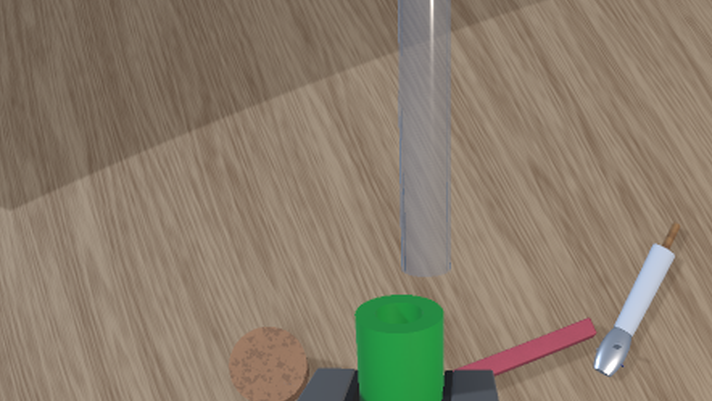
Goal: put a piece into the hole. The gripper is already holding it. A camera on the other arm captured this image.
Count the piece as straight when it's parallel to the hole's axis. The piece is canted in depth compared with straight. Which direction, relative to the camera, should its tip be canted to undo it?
Away from the camera

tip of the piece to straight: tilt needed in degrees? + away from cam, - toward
+5°

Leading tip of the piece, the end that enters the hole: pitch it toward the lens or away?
Away

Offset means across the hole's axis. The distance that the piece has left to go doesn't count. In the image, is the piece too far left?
No

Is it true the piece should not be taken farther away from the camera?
No

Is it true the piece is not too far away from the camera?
Yes

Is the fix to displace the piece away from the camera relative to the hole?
Yes
